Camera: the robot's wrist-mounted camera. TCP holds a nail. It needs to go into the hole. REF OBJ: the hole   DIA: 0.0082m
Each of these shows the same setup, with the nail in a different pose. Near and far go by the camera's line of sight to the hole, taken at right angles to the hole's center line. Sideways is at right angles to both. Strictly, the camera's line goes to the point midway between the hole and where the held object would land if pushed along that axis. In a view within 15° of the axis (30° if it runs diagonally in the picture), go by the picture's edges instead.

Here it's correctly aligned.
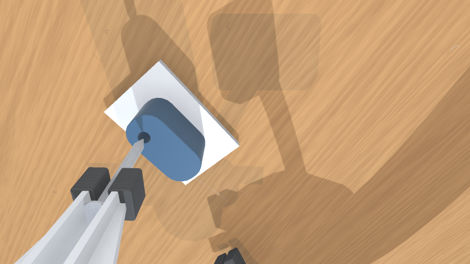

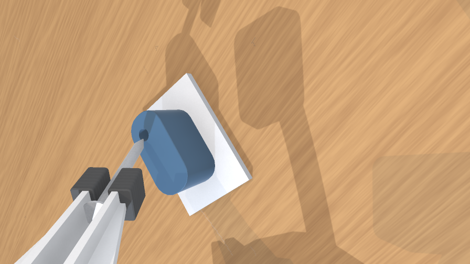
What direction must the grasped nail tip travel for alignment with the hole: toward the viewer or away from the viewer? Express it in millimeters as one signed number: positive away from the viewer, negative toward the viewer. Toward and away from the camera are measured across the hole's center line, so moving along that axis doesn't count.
-1
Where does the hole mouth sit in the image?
[143, 134]
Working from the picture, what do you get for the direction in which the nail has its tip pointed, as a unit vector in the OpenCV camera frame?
[0.00, -0.44, 0.90]
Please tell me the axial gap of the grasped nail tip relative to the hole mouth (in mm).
0 mm

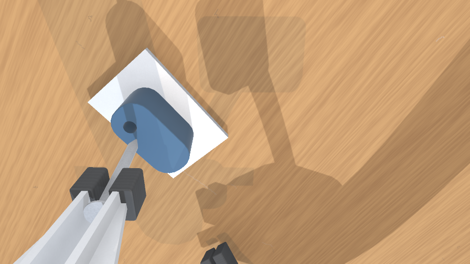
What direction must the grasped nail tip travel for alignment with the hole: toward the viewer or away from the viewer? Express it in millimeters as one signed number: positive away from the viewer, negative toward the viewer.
-5
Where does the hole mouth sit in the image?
[129, 127]
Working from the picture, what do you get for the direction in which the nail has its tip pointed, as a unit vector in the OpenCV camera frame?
[-0.08, -0.44, 0.89]
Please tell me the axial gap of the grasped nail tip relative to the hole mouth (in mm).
0 mm

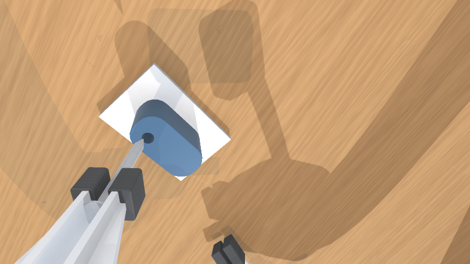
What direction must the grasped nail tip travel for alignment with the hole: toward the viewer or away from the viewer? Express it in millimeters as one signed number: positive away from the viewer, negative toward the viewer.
4
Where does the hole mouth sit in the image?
[147, 138]
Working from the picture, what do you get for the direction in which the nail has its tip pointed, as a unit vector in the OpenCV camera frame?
[0.00, -0.44, 0.90]
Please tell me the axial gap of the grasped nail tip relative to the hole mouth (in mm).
10 mm

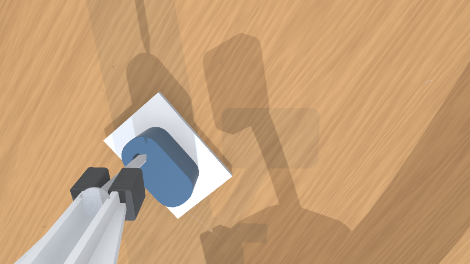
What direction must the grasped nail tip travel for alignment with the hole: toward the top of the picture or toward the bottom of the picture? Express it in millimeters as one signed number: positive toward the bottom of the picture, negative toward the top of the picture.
5
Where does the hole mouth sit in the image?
[138, 159]
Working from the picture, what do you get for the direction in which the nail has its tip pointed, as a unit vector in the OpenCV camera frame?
[0.01, -0.22, 0.98]
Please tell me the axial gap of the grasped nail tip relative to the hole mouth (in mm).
4 mm

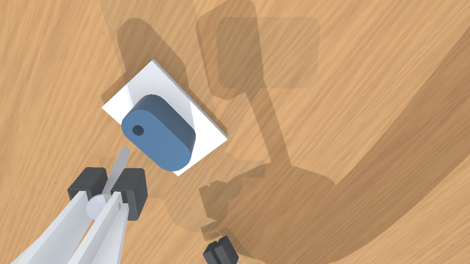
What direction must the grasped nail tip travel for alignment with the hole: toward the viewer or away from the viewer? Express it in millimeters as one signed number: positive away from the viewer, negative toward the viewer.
-2
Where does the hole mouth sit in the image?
[138, 130]
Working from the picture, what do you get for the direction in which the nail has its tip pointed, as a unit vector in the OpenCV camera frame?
[-0.20, -0.34, 0.92]
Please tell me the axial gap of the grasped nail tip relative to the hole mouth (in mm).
20 mm

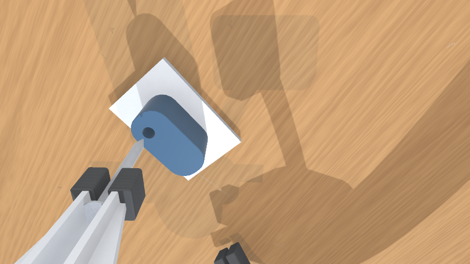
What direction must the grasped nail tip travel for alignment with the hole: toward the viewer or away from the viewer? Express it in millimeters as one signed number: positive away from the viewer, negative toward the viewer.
-1
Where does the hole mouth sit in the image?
[148, 132]
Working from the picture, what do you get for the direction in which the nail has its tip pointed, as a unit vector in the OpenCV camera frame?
[0.00, -0.44, 0.90]
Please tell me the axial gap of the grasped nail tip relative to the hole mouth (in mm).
8 mm

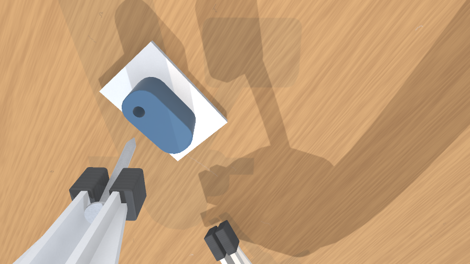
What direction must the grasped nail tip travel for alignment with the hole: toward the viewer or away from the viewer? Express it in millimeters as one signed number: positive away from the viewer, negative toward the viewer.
-5
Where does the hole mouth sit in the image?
[138, 112]
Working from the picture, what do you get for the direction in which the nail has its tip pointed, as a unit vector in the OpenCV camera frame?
[-0.10, -0.46, 0.88]
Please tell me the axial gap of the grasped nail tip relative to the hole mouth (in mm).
23 mm
